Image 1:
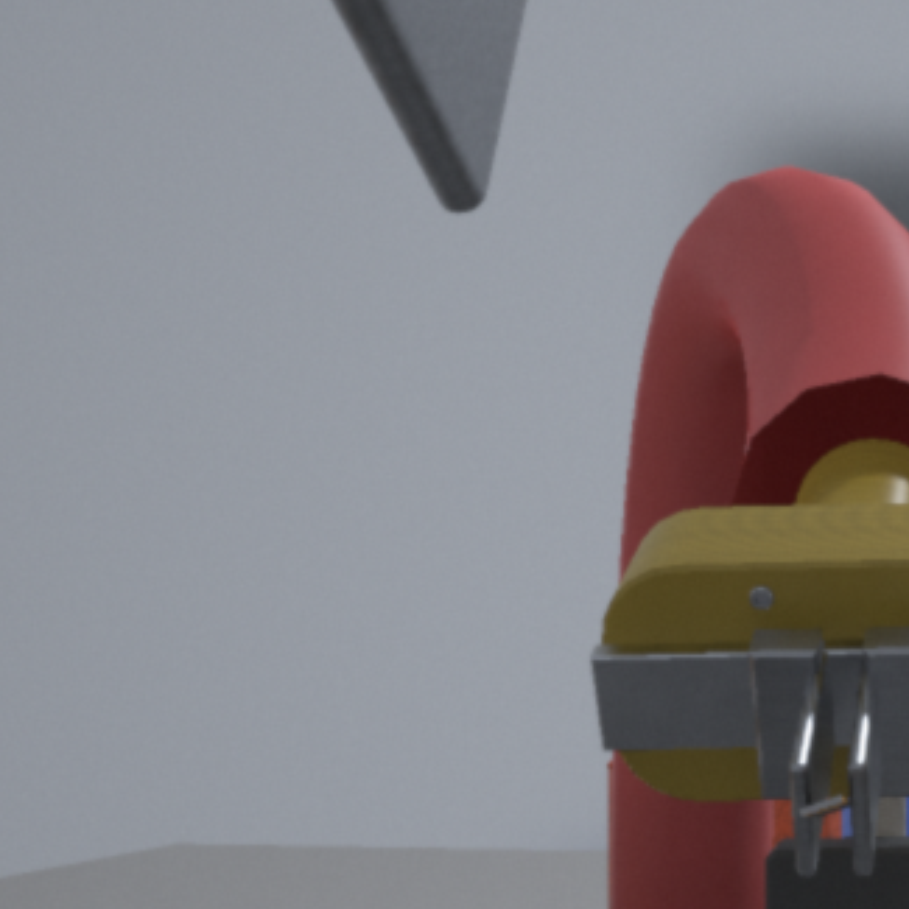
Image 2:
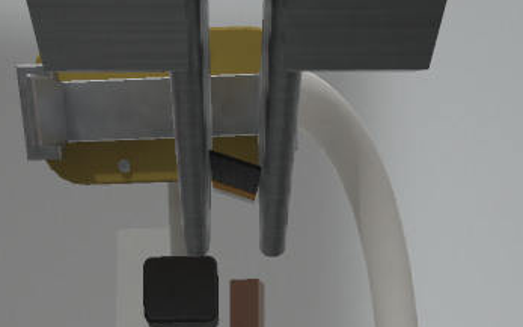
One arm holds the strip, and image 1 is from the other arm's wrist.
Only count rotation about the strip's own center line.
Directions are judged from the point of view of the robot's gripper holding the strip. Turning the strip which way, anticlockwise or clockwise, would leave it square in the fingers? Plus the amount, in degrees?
anticlockwise, 18°
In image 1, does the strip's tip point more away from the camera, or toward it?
toward
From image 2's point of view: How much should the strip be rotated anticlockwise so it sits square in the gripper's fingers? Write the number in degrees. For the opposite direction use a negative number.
+18
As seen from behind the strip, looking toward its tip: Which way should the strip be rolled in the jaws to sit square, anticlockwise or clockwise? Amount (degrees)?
anticlockwise, 18°
